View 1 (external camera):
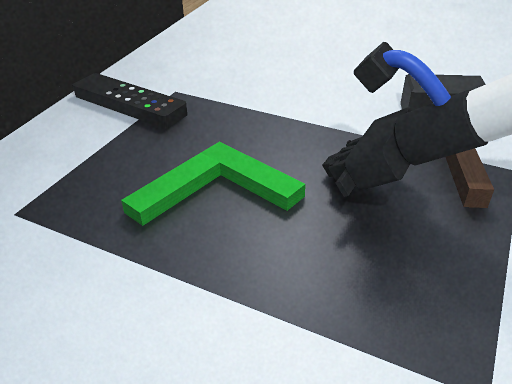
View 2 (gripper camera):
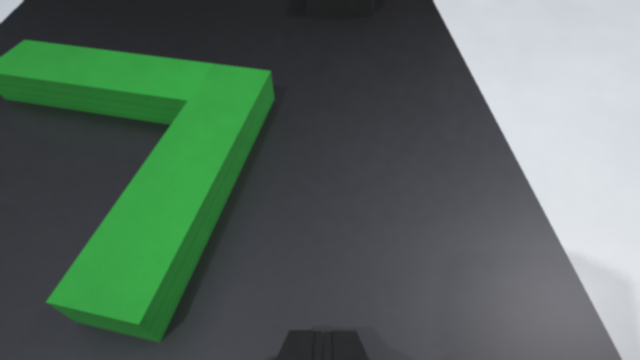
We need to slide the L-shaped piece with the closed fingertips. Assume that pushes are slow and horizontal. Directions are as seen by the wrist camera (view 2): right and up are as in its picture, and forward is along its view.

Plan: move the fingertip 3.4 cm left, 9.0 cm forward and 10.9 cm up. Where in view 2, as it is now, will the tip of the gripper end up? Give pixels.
(255, 58)

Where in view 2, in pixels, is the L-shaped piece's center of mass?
(147, 124)

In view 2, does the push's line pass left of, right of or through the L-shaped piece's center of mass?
Right of it

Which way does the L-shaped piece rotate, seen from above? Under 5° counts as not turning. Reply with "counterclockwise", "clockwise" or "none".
counterclockwise
